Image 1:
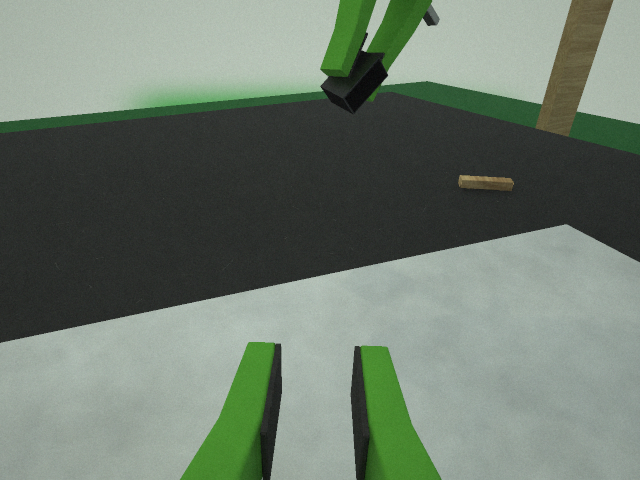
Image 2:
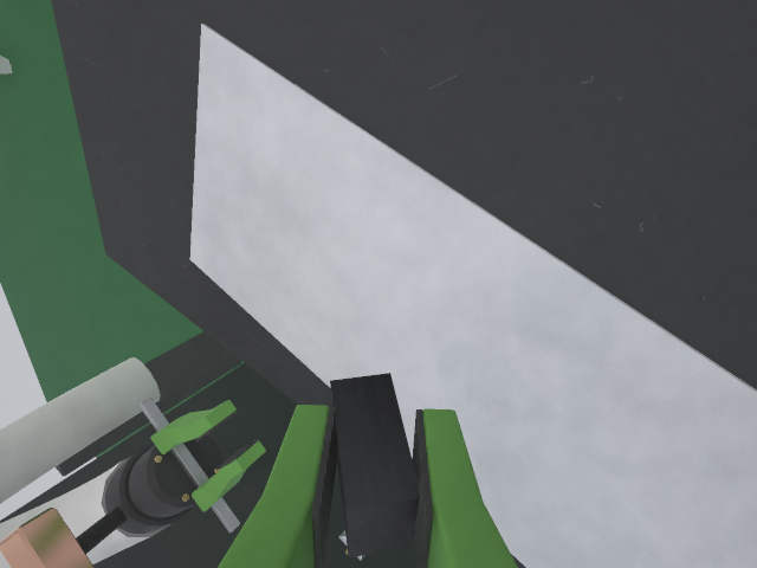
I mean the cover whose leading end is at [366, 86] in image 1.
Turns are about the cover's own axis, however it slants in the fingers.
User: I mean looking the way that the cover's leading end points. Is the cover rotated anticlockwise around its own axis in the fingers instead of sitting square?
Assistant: Yes
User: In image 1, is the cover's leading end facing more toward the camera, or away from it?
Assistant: Toward
